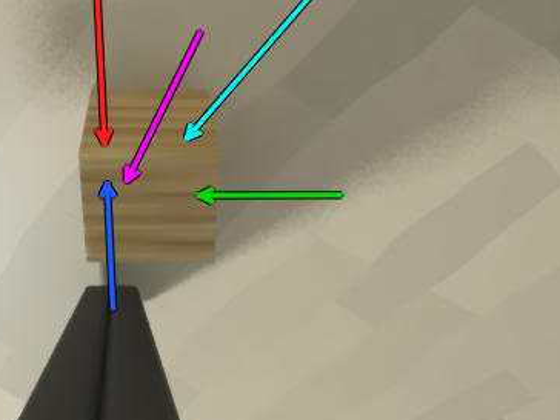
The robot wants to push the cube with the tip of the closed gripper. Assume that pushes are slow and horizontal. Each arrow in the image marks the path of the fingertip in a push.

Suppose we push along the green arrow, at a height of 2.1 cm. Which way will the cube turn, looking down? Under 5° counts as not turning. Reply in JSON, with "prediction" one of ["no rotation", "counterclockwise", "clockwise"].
{"prediction": "no rotation"}
